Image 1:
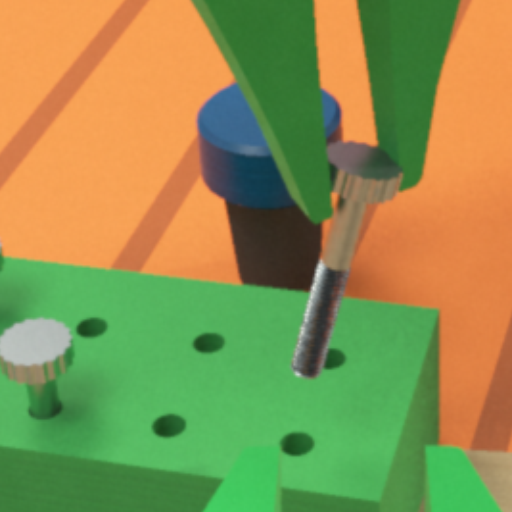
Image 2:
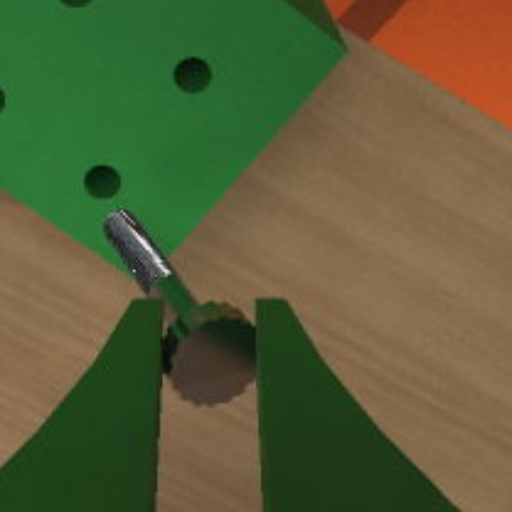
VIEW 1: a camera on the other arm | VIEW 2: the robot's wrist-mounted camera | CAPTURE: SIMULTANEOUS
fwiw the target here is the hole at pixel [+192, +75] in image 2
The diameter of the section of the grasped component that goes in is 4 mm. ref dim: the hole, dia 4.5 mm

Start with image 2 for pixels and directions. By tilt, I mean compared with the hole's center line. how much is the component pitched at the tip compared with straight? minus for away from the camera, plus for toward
+2°
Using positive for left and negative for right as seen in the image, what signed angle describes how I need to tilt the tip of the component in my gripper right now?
-17°
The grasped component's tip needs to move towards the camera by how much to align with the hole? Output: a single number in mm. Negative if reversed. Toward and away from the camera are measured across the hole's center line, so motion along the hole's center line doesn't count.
12
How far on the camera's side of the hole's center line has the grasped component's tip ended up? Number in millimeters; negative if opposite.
-12
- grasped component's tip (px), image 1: [305, 370]
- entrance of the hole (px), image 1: [329, 358]
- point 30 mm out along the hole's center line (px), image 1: [320, 172]
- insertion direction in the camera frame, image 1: [0.03, 0.85, 0.53]
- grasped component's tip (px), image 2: [119, 224]
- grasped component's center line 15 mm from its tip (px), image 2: [164, 287]
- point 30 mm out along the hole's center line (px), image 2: [212, 184]
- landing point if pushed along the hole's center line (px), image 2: [117, 181]
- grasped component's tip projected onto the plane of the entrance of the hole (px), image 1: [309, 439]
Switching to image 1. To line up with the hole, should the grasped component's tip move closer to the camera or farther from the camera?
farther
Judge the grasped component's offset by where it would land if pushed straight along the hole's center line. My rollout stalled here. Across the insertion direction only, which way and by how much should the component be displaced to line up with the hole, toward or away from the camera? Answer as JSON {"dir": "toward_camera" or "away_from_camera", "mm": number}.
{"dir": "away_from_camera", "mm": 16}
